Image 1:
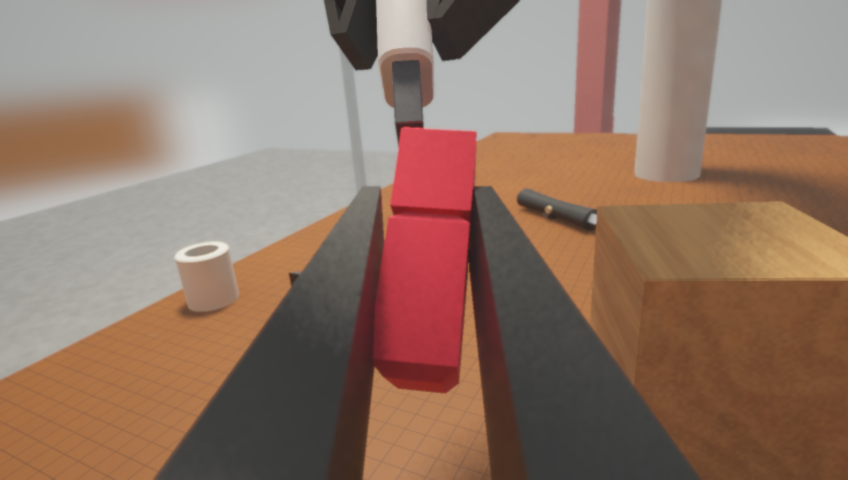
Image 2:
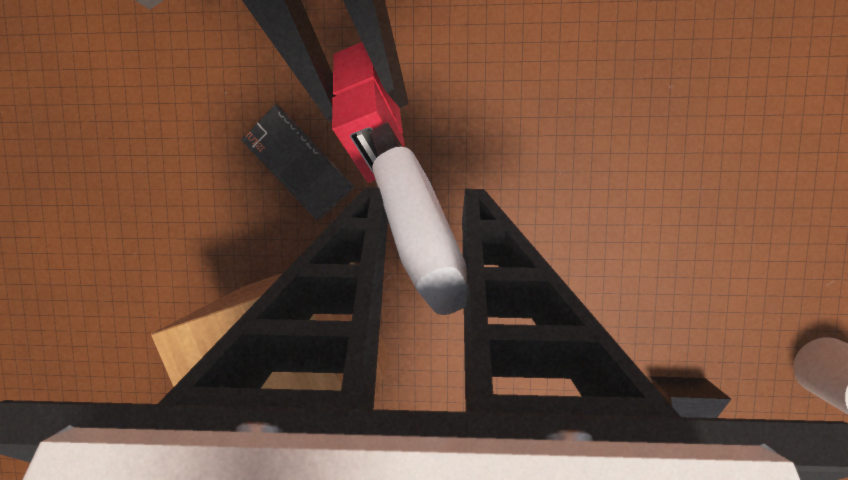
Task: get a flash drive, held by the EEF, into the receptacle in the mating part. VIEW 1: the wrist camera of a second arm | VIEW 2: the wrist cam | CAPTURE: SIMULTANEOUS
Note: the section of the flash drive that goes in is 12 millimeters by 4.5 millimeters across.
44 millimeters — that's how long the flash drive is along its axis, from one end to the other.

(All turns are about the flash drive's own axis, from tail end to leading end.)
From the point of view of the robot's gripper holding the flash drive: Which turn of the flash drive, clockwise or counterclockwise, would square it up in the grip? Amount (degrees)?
clockwise, 24°
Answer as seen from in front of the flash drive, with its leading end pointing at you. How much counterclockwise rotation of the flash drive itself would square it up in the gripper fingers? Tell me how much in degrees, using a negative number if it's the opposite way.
24
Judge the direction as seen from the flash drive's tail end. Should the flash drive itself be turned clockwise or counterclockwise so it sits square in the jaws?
clockwise
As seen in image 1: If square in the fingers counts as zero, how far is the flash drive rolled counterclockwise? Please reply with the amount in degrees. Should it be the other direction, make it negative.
-24
